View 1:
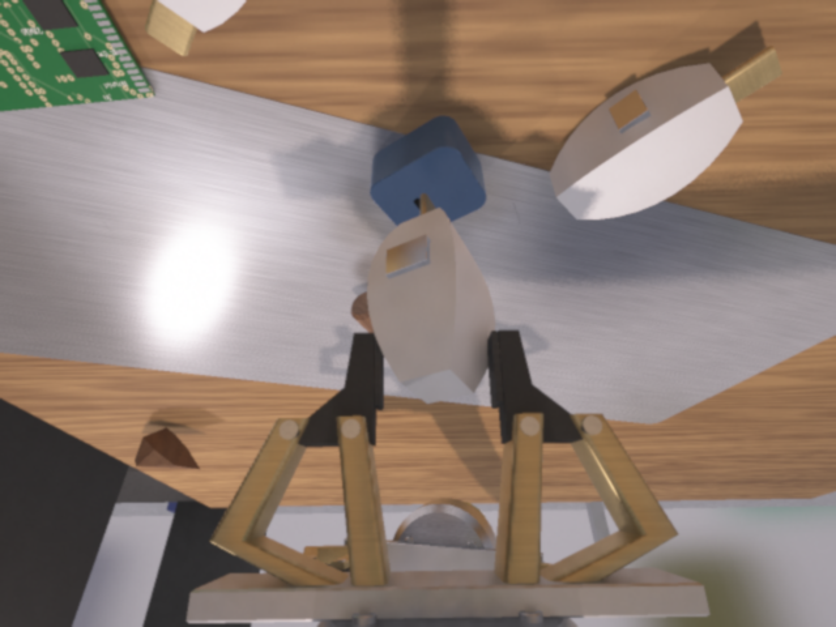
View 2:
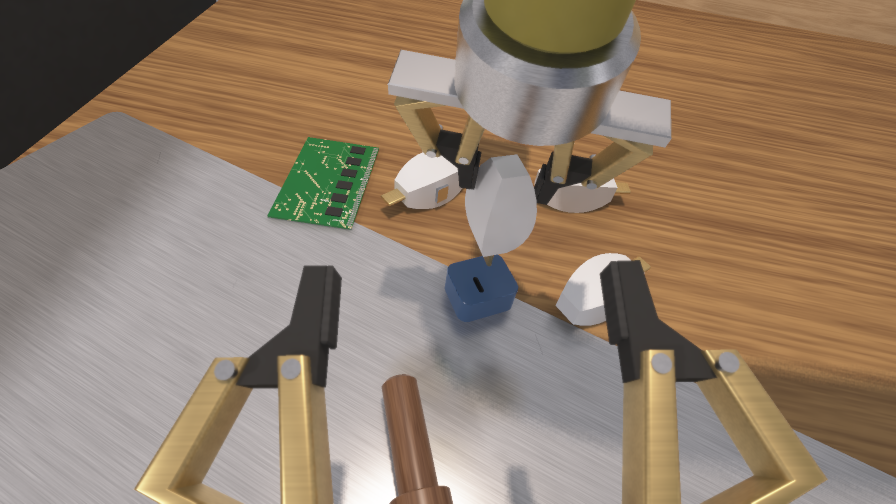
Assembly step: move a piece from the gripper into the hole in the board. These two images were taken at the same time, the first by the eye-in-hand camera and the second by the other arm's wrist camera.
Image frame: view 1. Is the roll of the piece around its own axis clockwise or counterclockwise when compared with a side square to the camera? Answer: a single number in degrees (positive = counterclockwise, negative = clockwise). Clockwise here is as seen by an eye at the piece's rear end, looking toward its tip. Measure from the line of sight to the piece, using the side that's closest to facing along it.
25

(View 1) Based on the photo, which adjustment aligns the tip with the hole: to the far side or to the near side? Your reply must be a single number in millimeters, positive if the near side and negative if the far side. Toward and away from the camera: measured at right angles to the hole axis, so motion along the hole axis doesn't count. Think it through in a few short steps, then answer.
View 1: tip at (429,204), hole at (423,208)
View 2: tip at (486,259), hole at (478,284)
Let g be the gap along the axis, d the offset away from view 1's camera, and s the offset to the right in view 1
s ≈ 2.1 mm
In view 1 it looks -1.4 mm out along the axis: 0.66 g + 0.75 d - 0.01 s = -1.4
In view 2 it looks 15.9 mm out along the axis: 0.6 g - 0.8 d + 0.07 s = 15.9
Solving: g = 11.0 mm, d = -11.5 mm
So: -11.5

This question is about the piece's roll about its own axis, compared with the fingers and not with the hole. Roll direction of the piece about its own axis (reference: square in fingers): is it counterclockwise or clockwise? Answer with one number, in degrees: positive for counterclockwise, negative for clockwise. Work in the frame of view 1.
28

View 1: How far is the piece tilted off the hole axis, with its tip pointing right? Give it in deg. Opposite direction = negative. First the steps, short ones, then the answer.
Tip at (429,204)
50 mm back along its center line: (434,320)
If it were straight, that would be at (434,320)
The difference has a component of 0.0 px left
At about 3.46 px/mm, that's 0.0 / 3.46 = 0.0 mm
Its rear end leans asin(0.0 / 50) = 0° that way
So: 0

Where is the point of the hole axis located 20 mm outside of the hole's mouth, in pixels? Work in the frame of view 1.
(425,246)

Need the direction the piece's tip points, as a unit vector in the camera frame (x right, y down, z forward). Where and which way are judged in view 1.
[-0.01, -0.82, 0.57]

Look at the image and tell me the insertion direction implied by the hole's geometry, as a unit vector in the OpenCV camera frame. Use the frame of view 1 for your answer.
[-0.01, -0.82, 0.57]

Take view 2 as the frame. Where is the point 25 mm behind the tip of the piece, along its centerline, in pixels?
(493,231)

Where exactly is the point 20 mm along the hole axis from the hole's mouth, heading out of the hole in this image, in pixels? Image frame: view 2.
(483,264)

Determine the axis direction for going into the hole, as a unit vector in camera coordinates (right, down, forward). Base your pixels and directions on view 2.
[-0.09, 0.64, 0.76]

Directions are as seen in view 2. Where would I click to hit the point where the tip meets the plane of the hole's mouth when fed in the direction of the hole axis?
(483,270)

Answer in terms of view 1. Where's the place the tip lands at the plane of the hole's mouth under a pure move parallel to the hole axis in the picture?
(428,184)

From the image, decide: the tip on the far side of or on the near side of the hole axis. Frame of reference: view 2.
far side

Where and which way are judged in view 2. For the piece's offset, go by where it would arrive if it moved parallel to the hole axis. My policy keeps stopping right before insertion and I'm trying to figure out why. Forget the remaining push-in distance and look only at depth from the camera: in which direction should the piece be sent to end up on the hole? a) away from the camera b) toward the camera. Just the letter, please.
b
